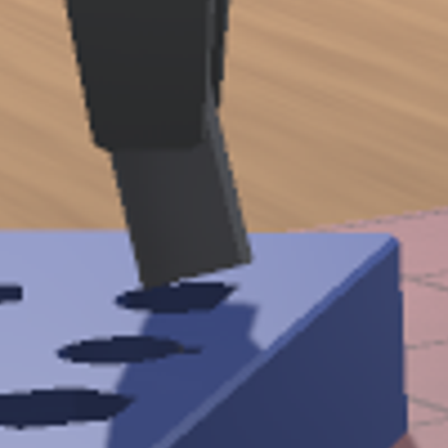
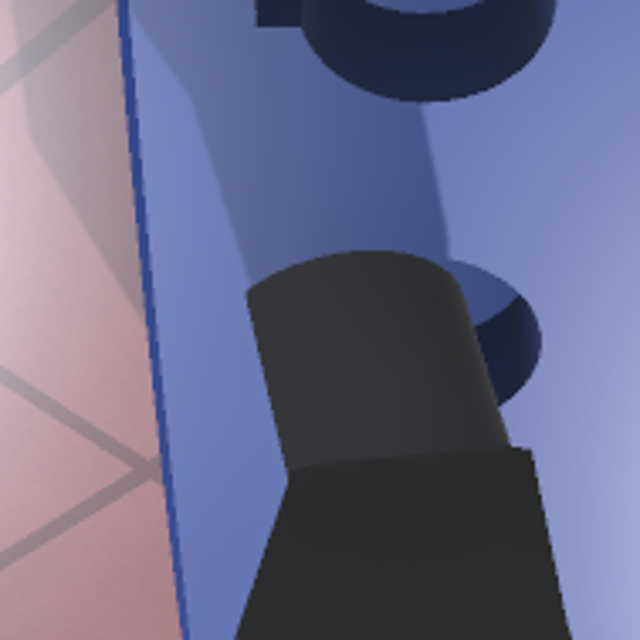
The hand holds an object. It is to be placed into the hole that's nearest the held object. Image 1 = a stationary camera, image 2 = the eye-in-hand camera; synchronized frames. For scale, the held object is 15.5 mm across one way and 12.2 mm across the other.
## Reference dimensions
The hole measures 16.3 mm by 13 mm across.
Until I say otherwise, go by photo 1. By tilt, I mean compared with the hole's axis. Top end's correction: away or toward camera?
toward
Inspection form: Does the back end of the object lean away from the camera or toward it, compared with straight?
The back end leans 11° away from the camera.
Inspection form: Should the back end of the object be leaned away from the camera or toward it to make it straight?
The back end should be leaned 11° toward the camera.
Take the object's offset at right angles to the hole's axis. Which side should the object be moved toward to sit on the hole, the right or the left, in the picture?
left
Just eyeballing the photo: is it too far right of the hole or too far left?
It's too far right.
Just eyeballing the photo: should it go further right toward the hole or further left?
It should go further left.
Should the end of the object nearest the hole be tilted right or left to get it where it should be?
left
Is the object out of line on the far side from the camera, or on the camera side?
On the camera side, 6.6 mm.
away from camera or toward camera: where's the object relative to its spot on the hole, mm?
toward camera, 6.6 mm
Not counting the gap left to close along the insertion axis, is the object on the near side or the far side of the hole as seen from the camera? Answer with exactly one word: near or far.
near
